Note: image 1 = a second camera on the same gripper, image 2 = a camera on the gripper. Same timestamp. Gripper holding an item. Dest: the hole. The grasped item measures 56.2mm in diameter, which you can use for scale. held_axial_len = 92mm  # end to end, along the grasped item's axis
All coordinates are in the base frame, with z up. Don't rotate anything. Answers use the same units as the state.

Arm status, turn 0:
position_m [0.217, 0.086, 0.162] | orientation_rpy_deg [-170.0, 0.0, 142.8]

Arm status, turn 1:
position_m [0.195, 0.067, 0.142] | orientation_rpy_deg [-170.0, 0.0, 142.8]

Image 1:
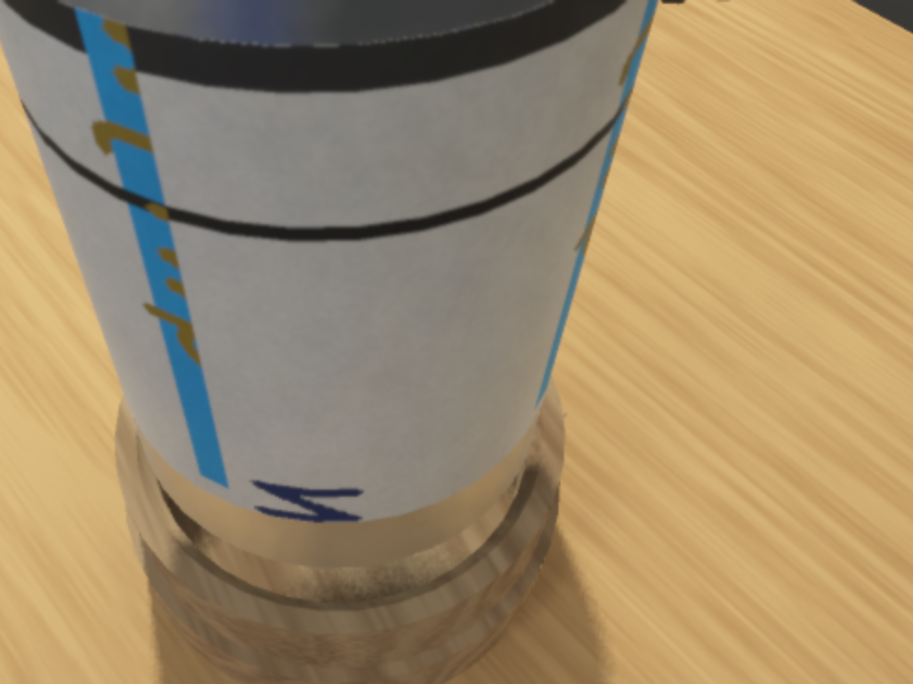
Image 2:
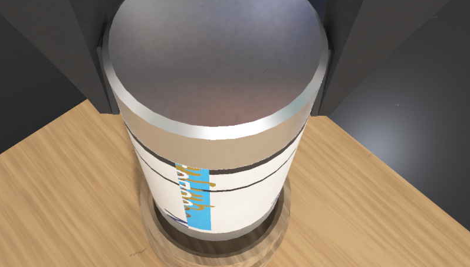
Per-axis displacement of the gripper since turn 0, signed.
[-0.022, -0.019, -0.020]
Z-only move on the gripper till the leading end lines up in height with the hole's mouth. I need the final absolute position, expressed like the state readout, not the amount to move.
[0.195, 0.067, 0.133]
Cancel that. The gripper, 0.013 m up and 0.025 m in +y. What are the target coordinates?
[0.195, 0.092, 0.155]
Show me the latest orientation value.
[-170.0, 0.0, 142.8]
